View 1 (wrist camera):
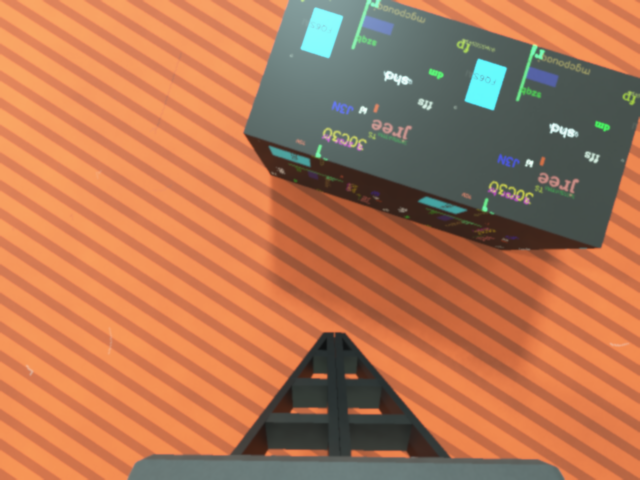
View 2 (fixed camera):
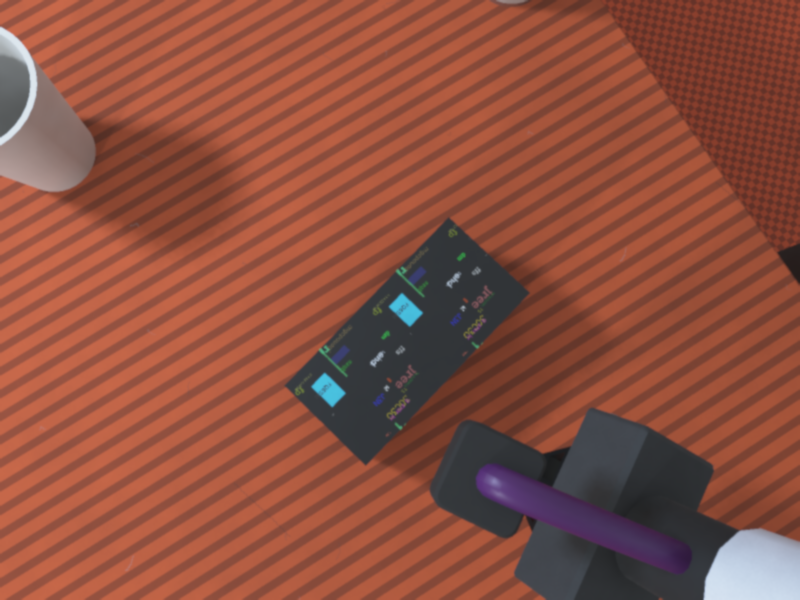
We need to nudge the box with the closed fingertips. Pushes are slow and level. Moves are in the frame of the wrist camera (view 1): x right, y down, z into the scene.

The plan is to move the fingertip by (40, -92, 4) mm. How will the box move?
It slides along with almost no turn.

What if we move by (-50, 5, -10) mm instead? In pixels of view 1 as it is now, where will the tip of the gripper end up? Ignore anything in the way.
(215, 358)

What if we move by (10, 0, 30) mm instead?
(349, 322)
